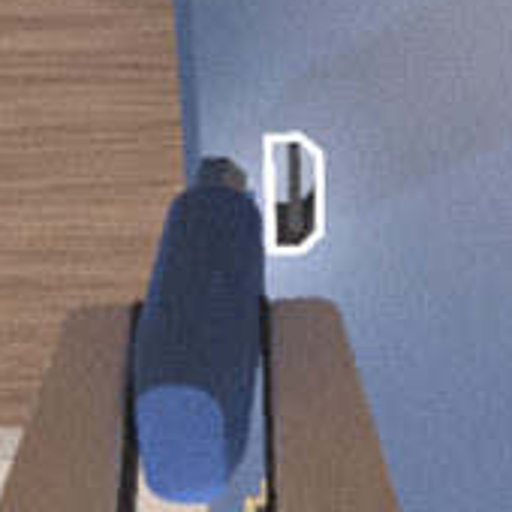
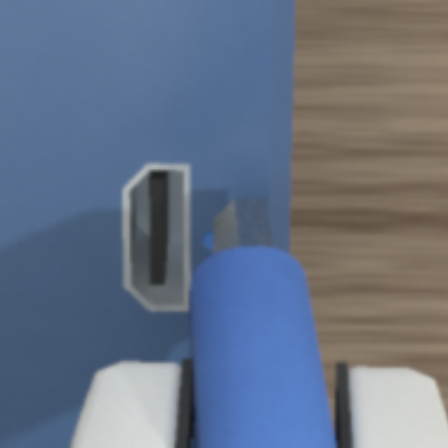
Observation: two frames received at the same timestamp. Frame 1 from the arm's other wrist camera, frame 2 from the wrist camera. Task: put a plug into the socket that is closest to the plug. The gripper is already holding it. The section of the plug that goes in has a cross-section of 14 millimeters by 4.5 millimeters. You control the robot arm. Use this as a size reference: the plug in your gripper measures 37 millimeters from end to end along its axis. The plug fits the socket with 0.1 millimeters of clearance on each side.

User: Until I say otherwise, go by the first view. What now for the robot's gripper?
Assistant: Tilt the plug's rear end 5° right, pivoting on its tip. Shift the plug 7 mm right. Then push it straight in.
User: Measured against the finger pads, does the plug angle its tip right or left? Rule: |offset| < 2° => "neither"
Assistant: right
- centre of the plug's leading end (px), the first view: (226, 211)
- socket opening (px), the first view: (294, 194)
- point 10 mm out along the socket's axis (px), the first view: (297, 250)
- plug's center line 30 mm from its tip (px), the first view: (191, 396)
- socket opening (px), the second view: (156, 238)
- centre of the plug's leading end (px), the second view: (238, 263)
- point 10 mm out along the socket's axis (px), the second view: (151, 311)
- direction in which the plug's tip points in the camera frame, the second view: [-0.08, -0.39, 0.92]
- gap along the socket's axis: 3 mm
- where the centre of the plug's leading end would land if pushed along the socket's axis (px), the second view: (238, 241)
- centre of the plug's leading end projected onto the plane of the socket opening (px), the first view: (227, 194)
